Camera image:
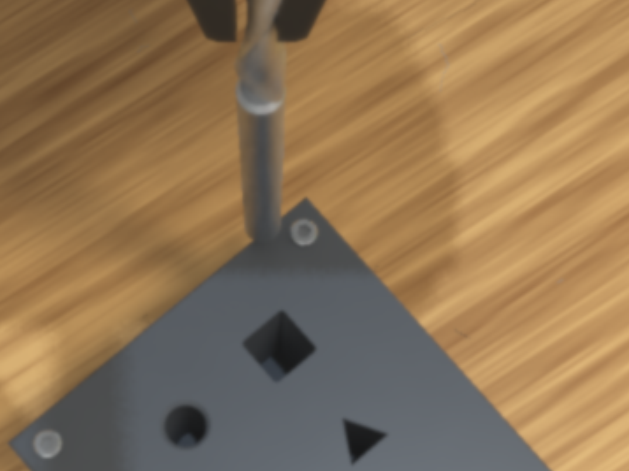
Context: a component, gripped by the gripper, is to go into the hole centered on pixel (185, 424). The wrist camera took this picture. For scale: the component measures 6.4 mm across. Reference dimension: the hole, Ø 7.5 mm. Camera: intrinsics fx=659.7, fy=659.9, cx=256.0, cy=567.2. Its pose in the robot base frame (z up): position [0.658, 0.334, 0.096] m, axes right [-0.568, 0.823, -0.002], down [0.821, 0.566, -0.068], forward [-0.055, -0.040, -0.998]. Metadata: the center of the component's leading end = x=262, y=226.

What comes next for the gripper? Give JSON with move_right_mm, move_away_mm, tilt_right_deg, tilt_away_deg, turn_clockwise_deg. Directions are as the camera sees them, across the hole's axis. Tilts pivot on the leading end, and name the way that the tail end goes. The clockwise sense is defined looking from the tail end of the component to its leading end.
{"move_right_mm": -17.6, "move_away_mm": -33.3, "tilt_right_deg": 1, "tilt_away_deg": 3, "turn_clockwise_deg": 0}
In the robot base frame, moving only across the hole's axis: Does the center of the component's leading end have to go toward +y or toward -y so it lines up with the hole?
+y
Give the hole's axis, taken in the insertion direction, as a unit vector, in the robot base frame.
[0.00, 0.00, -1.00]
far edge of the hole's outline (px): x=182, y=403
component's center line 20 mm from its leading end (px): x=261, y=153
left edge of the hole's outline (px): x=163, y=427
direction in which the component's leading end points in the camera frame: [0.02, 0.02, 1.00]
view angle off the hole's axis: 17 degrees
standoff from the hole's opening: 1.5 mm
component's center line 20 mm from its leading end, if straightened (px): x=263, y=146
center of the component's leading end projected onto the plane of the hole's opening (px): x=262, y=231
